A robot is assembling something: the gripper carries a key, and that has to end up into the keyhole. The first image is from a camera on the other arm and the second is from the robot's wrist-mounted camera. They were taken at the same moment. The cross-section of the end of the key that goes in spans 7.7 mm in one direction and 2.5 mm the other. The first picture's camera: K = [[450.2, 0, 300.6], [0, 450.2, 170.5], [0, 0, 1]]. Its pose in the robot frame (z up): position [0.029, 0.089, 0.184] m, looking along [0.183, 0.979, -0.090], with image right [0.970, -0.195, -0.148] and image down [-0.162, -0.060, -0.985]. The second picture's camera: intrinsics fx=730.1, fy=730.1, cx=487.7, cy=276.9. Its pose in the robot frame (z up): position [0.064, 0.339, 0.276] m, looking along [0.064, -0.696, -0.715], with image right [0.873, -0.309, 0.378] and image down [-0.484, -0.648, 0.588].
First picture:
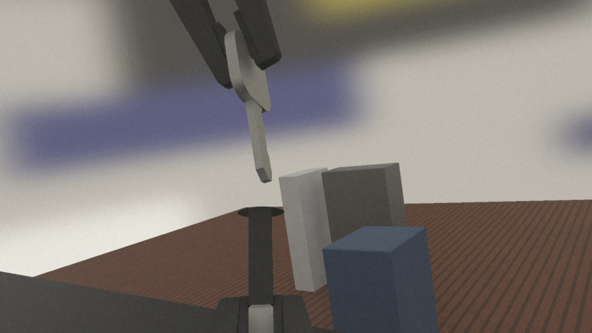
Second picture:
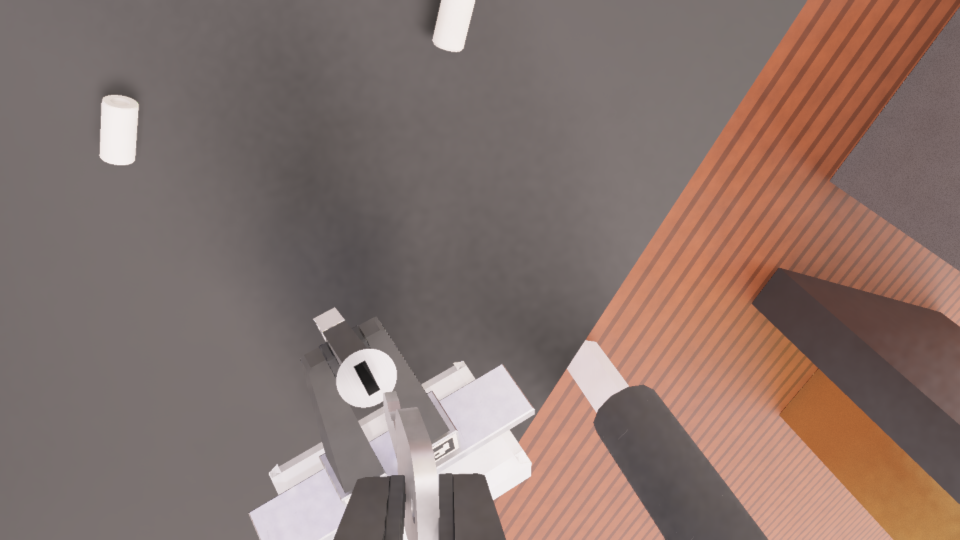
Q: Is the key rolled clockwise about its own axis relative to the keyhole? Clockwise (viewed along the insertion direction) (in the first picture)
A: Yes
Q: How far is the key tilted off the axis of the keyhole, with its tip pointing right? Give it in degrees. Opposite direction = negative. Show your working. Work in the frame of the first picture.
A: Tip at [266, 181]
30 mm back along its center line: [251, 91]
If it were straight, that would be at [265, 89]
The difference has a component of 13.6 px left
At about 3.22 px/mm, that's 13.6 / 3.22 = 4.2 mm
Its rear end leans asin(4.2 / 30) = 8° that way, so its tip points right
So: 8
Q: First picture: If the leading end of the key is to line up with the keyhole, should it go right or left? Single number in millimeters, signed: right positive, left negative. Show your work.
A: Tip at [266, 181], keyhole at [260, 212]
Gap along the axis ≈ 8.6 mm
Pushed straight in, it lands at [266, 210]
Its miss has a component of 6.0 px right
Scale that way ≈ 3.49 px/mm
Offset = 6.0 / 3.49 = 1.7 mm
So: -1.7
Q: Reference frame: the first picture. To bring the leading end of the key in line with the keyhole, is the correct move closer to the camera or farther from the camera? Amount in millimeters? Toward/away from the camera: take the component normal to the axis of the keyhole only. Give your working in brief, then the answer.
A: The first picture: tip at [266, 181], keyhole at [260, 212]
The second picture: tip at [388, 397], keyhole at [366, 378]
Let g be the gap along the axis, d the offset away from the first picture's camera, and s the offset to the right in the first picture
s ≈ 1.7 mm
In the first picture it looks 9.0 mm out along the axis: 0.97 g - 0.24 d = 9.0
In the second picture it looks 6.1 mm out along the axis: 0.4 g - 0.91 d + 0.08 s = 6.1
Solving: g = 8.6 mm, d = -2.8 mm
So: Farther, 2.8 mm
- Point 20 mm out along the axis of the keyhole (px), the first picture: [260, 148]
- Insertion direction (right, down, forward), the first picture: [0.04, 0.95, -0.32]
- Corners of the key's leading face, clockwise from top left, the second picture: [382, 393], [394, 391], [394, 401], [383, 402]
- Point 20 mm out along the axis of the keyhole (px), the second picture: [390, 411]
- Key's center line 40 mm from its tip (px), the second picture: [420, 497]
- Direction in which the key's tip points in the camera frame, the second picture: [-0.25, -0.26, 0.93]
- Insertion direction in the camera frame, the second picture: [-0.38, -0.20, 0.90]
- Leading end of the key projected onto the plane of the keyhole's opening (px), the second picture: [379, 384]
